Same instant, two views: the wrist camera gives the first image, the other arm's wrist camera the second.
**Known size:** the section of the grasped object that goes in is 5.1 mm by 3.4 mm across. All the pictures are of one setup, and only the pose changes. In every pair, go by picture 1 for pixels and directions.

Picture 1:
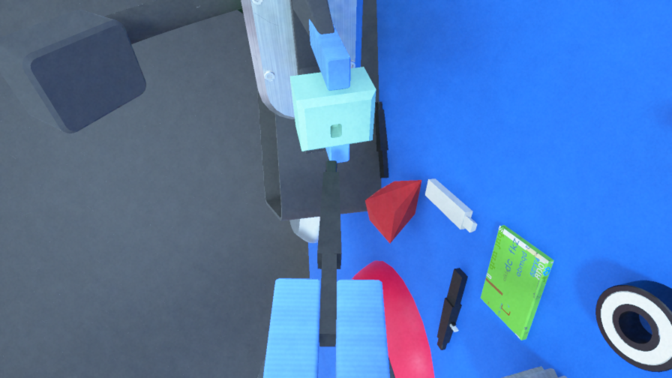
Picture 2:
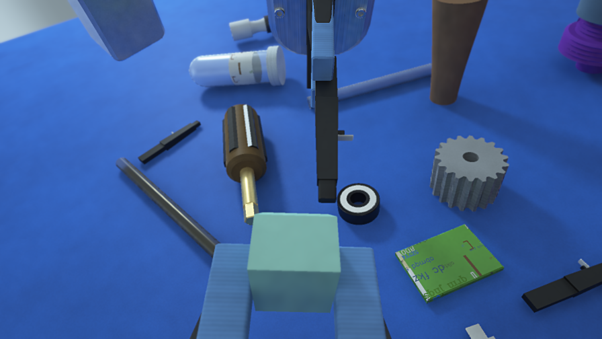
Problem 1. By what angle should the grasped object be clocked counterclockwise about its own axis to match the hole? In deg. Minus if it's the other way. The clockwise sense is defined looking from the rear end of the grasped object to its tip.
2
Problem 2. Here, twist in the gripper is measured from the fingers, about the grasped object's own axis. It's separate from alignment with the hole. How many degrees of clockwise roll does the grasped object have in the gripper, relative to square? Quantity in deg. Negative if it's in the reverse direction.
0
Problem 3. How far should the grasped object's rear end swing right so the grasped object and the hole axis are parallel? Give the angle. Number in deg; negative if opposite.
13
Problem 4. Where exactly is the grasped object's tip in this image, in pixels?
(331, 165)

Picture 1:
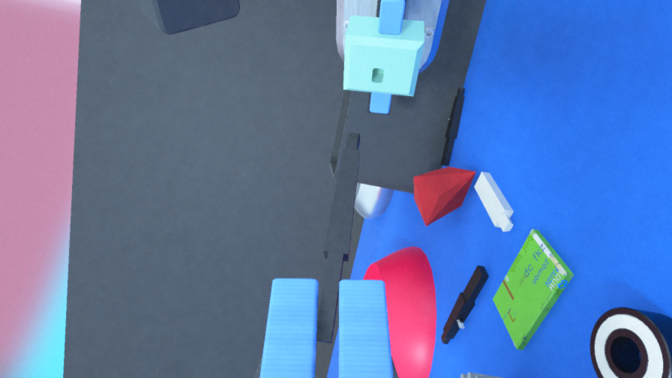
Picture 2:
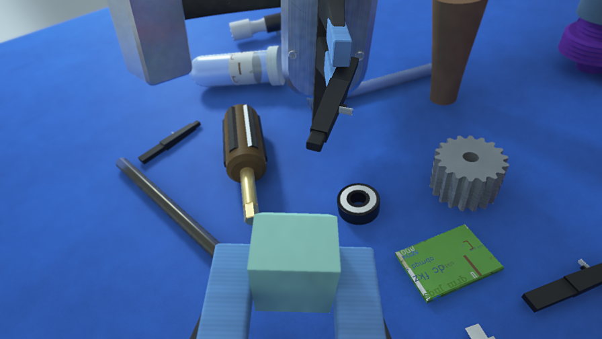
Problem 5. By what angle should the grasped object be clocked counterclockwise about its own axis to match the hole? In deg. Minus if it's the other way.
0
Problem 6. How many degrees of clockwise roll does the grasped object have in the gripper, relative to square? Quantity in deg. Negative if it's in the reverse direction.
-3
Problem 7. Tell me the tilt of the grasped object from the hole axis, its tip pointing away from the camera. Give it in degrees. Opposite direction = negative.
-17
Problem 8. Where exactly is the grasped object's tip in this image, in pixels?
(354, 137)

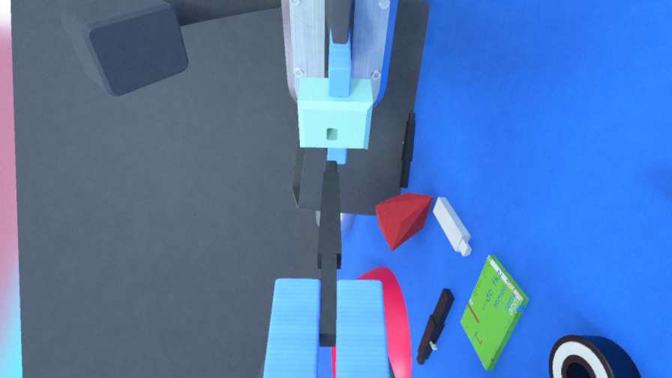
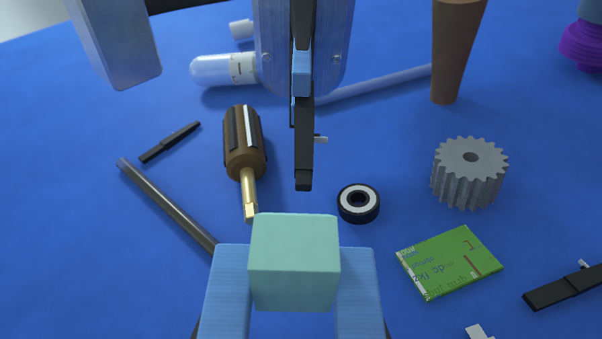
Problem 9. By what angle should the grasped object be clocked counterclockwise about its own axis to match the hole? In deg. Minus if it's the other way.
0
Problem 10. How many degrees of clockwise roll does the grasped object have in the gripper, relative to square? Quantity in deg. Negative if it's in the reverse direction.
0
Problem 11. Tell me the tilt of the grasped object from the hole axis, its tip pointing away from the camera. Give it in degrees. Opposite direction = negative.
0
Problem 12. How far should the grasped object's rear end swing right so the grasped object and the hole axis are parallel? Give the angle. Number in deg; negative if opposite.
0
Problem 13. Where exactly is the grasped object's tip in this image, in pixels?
(331, 165)

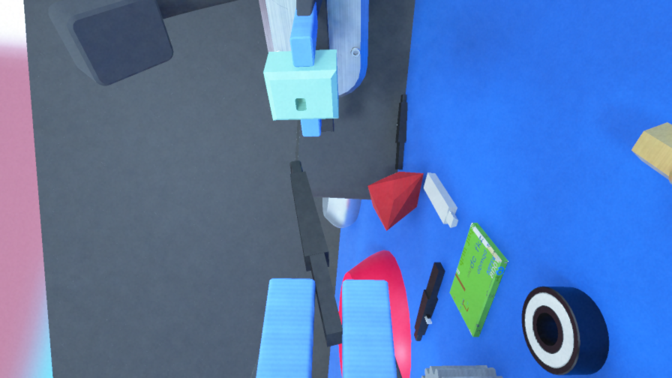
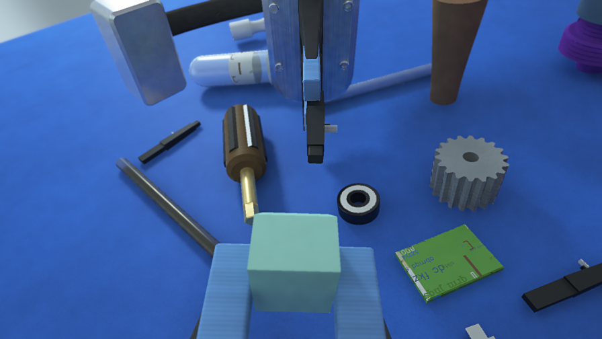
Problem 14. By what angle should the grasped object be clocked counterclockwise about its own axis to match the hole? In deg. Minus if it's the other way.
2
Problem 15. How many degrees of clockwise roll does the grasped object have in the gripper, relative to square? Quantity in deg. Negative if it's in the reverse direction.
-2
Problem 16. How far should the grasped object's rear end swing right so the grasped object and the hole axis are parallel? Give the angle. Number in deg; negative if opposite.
-13
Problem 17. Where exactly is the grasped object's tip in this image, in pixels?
(295, 166)
